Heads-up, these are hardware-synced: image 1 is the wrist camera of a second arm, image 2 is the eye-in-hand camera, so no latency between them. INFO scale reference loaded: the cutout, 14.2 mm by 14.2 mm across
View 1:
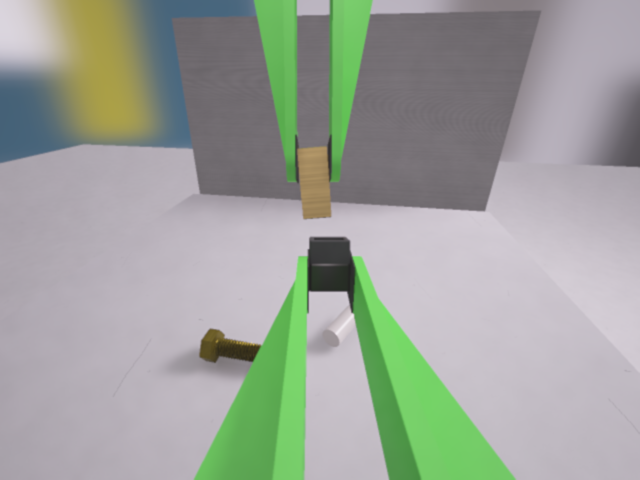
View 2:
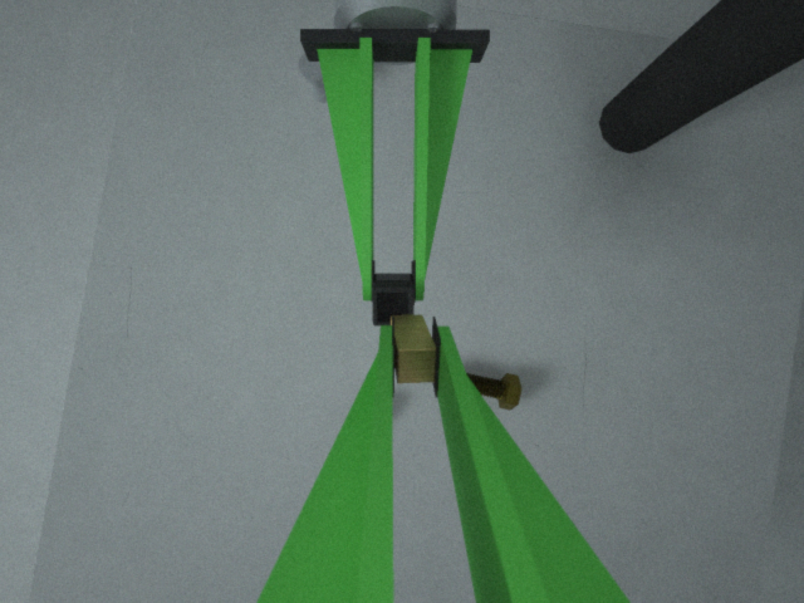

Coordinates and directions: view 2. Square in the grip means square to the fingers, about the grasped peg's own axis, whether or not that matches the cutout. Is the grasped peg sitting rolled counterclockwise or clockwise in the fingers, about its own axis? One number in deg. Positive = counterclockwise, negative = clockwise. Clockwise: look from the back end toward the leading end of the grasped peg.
0
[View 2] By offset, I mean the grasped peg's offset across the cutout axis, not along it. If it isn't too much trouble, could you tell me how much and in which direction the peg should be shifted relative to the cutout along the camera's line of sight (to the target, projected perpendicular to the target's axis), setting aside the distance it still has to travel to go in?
6.7 mm toward the camera
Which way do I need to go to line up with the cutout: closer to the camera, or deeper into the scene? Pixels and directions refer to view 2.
Closer to the camera.
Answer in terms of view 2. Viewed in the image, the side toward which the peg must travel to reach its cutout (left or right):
Left
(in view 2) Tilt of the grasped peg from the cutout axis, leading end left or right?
Left
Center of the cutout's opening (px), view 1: [328, 238]
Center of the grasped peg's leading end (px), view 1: [317, 217]
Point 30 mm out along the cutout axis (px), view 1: [329, 175]
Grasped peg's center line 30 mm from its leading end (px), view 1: [312, 156]
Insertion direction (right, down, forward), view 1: [0.00, 0.99, 0.10]
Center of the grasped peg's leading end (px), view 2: [406, 329]
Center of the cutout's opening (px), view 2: [393, 307]
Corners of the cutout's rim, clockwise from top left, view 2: [377, 292], [409, 292], [408, 321], [377, 321]
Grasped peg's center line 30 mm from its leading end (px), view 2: [415, 362]
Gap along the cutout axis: 0.97 cm
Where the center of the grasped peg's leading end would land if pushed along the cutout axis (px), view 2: [405, 320]
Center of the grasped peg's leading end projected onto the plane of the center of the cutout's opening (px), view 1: [317, 237]
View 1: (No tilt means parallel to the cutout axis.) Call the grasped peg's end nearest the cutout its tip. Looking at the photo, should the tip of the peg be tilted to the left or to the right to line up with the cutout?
To the left.
